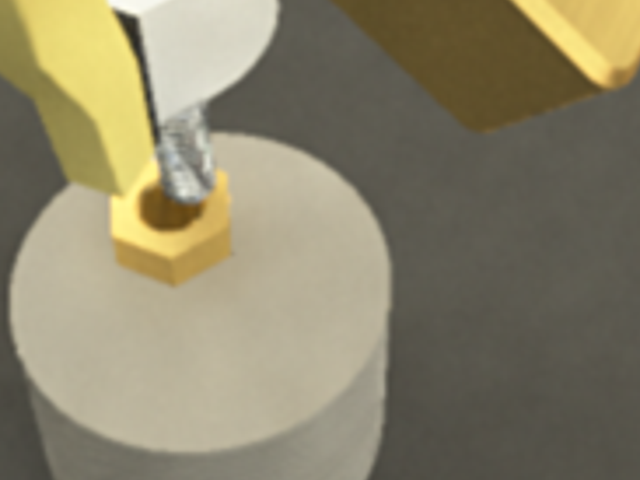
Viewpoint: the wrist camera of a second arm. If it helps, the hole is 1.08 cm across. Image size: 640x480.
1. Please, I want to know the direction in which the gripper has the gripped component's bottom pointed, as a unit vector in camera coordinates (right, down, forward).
[-0.02, 0.67, 0.74]
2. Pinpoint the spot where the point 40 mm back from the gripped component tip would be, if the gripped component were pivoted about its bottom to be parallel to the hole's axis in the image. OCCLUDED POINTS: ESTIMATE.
(171, 19)
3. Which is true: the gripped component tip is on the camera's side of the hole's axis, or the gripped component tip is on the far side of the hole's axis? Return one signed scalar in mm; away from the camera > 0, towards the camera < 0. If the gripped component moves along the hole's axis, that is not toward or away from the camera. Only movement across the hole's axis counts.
3.9
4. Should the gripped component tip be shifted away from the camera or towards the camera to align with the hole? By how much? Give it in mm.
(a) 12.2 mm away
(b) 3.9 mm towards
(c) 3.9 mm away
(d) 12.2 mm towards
b
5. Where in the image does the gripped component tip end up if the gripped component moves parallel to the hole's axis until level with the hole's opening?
(188, 183)
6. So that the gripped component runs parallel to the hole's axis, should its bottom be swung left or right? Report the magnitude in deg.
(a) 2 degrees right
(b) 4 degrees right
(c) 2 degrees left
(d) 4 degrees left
c
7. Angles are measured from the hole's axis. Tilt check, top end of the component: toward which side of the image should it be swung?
Right
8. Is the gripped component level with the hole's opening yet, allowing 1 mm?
Yes
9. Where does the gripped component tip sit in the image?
(188, 181)
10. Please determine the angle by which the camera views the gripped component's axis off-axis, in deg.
36 degrees
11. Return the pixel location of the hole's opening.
(170, 203)
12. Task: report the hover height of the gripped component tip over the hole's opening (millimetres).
0.4 mm
